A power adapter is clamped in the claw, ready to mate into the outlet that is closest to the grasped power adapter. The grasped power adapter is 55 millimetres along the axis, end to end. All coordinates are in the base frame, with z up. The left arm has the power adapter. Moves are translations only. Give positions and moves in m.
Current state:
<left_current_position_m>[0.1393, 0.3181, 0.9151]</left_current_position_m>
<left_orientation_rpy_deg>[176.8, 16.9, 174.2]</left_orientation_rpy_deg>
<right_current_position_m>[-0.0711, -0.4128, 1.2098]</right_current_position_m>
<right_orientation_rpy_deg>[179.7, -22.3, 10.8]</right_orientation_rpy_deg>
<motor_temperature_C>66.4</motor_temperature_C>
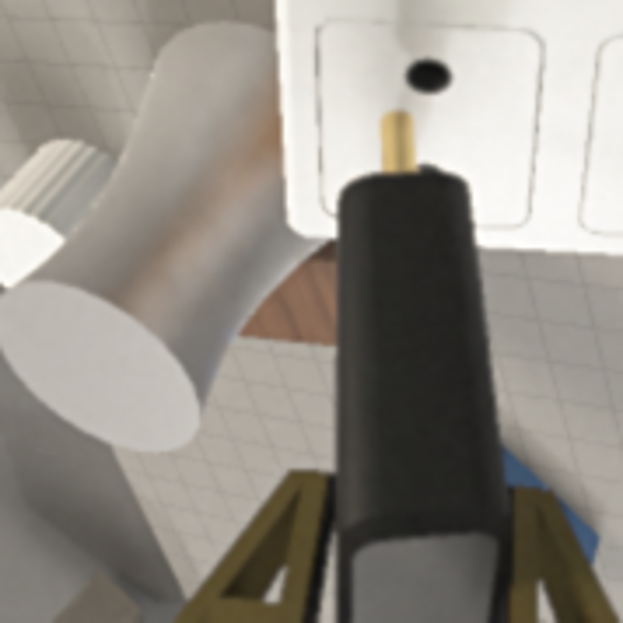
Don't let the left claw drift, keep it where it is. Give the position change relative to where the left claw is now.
[0.0000, 0.0000, 0.0000]
